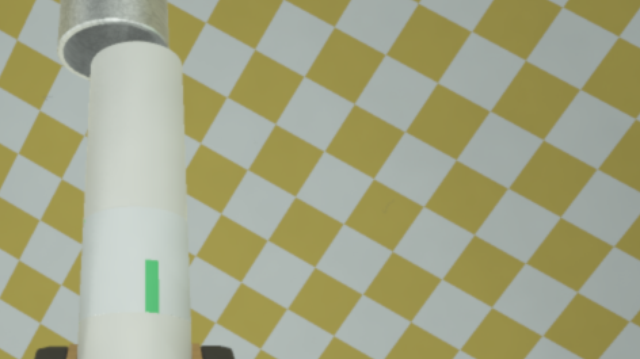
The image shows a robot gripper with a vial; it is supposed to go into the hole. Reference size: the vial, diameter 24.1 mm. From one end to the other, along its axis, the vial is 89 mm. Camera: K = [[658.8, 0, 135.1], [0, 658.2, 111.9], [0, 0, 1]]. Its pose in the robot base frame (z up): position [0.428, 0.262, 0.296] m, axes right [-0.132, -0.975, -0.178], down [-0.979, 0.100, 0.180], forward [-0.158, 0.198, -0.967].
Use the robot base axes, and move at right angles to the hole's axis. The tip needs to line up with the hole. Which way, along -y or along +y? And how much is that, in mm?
6 mm +y

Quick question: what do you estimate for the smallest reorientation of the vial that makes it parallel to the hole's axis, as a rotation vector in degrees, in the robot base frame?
[0, 0, 1]

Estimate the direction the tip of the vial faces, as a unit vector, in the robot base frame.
[0.77, 0.00, -0.63]

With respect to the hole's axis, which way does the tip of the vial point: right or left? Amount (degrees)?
0.6° right

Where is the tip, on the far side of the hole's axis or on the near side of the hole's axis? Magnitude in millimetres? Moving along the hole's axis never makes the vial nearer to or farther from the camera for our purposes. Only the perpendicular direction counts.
1 mm to the far side

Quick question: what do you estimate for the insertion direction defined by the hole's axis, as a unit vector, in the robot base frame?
[0.77, 0.02, -0.64]

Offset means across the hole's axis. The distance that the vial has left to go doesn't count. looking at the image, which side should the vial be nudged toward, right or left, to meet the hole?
left

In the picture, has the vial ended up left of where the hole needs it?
No
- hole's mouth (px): (113, 54)
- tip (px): (136, 65)
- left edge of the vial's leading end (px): (95, 64)
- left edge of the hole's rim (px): (63, 54)
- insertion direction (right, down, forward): [0.00, -0.87, 0.50]
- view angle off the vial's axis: 56.4°
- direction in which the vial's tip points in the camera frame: [0.01, -0.87, 0.49]
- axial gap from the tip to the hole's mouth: 3 mm
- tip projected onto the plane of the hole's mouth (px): (136, 56)
